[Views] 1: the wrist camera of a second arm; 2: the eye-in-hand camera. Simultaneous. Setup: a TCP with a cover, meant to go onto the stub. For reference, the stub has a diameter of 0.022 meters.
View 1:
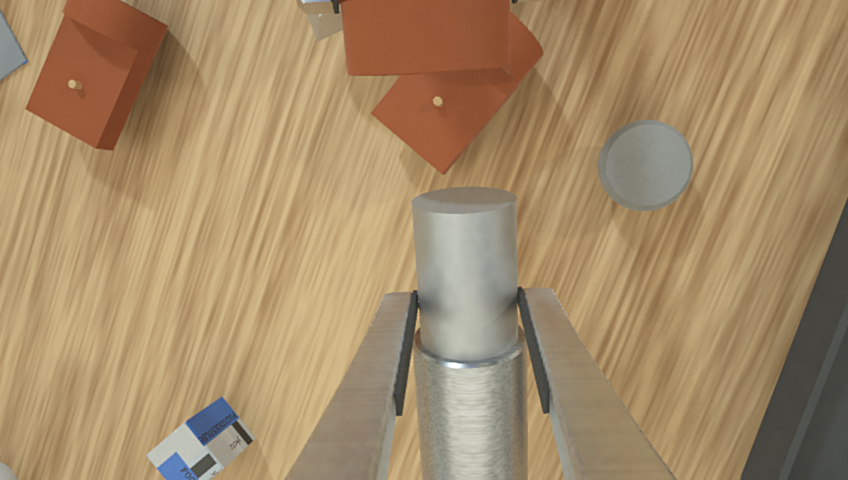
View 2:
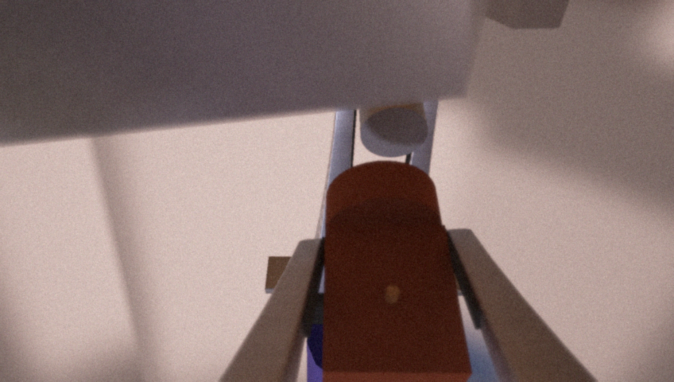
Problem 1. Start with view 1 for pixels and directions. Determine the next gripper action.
Move the cover 6 mm right. Then push it straight on.
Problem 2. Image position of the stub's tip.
(463, 199)
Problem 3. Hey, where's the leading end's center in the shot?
(428, 69)
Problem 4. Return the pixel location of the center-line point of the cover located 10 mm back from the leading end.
(425, 14)
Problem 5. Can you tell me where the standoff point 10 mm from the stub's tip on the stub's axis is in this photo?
(461, 151)
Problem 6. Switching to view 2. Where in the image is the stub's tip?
(393, 133)
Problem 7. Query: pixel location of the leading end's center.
(380, 197)
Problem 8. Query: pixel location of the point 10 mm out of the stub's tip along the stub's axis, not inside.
(396, 156)
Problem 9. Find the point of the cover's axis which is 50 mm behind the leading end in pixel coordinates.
(394, 374)
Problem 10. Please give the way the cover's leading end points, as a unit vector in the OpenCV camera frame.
[0.00, -0.76, 0.64]
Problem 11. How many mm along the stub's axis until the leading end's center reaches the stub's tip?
26 mm
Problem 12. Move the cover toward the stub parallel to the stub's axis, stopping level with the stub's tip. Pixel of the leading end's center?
(375, 134)
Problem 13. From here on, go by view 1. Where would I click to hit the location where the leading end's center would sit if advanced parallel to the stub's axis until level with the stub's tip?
(435, 200)
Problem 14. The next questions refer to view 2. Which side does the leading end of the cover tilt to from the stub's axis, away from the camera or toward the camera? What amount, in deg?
0°
